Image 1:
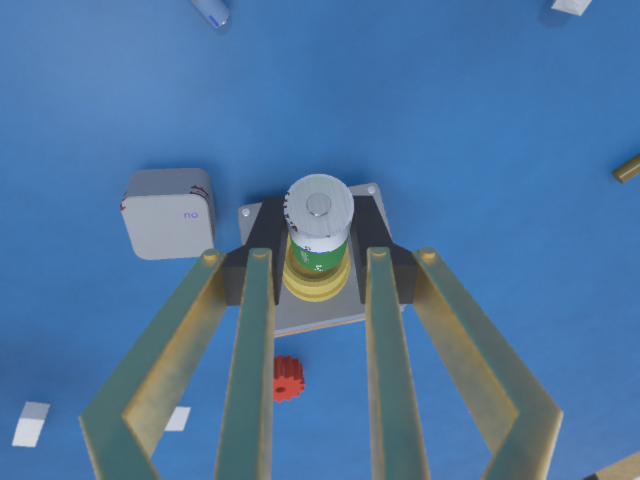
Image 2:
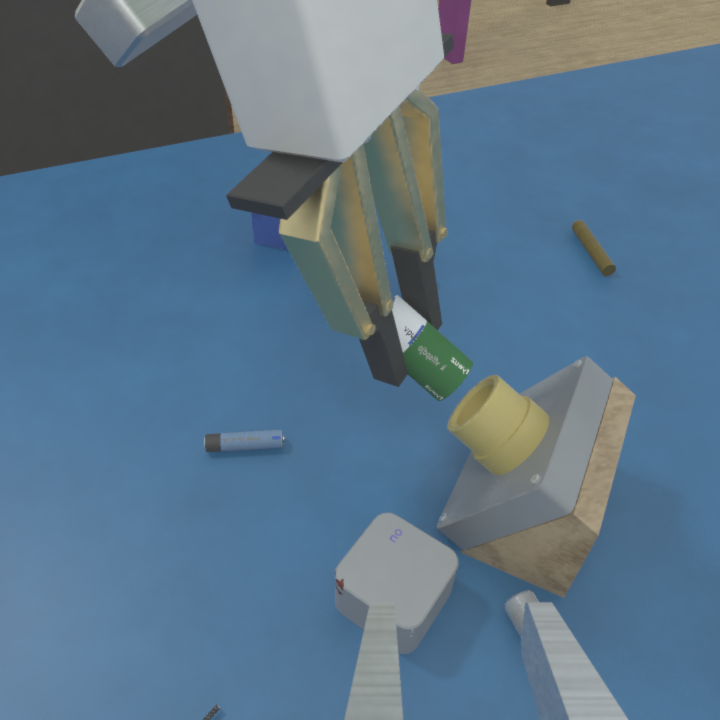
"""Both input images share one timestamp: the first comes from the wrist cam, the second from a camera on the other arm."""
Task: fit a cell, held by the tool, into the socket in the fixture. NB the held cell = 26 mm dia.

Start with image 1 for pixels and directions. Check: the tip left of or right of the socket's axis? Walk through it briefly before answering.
Tip at (319, 245), socket at (313, 252)
Gap along the axis ≈ 13.2 mm
Pushed straight in, it lands at (319, 252)
Its miss has a component of 5.5 px right
Scale that way ≈ 1.94 px/mm
Offset = 5.5 / 1.94 = 2.8 mm
=> Right
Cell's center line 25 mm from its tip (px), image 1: (319, 227)
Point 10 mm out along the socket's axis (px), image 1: (313, 247)
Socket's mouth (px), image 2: (472, 402)
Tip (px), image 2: (455, 381)
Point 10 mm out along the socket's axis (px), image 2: (457, 389)
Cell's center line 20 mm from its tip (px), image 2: (425, 355)
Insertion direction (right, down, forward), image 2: [0.75, 0.65, 0.12]
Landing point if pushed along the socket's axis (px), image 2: (474, 398)
